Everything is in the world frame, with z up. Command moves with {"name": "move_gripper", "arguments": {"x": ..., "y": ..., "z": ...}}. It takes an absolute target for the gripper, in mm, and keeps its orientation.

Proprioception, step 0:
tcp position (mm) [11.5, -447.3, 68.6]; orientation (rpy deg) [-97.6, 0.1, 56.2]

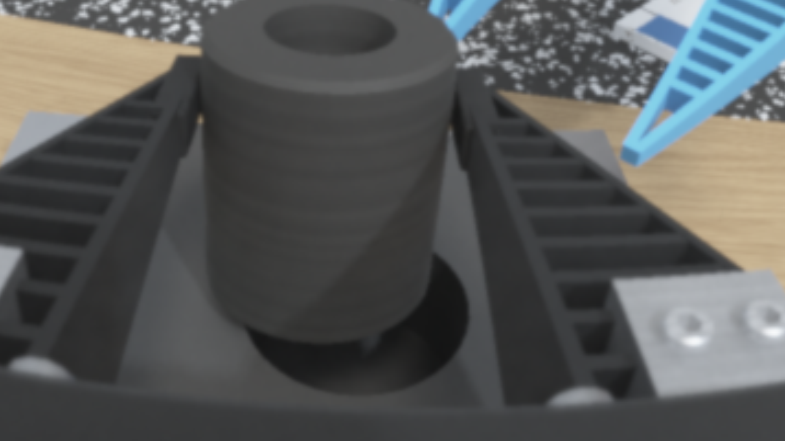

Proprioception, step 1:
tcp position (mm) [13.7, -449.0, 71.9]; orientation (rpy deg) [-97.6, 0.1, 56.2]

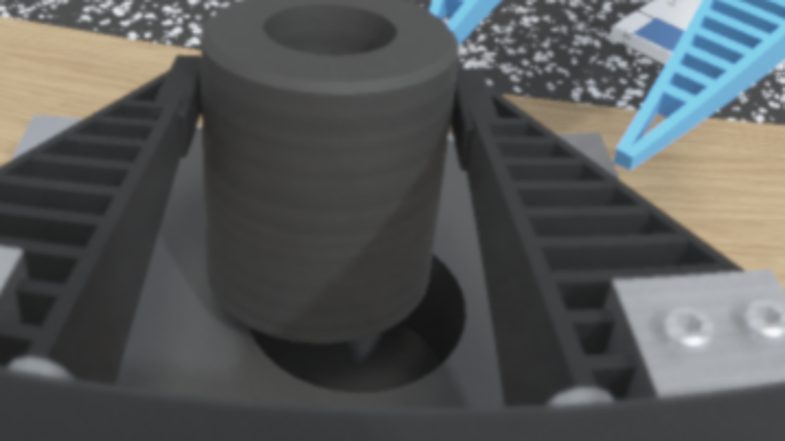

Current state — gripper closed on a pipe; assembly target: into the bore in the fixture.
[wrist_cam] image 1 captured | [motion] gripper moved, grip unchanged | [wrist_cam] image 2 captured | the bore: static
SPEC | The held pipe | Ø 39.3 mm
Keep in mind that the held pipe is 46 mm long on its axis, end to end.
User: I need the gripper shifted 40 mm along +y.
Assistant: {"name": "move_gripper", "arguments": {"x": 13.7, "y": -409.0, "z": 71.9}}
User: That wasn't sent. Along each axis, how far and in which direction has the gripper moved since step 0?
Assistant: [2.2, -1.7, 3.3]
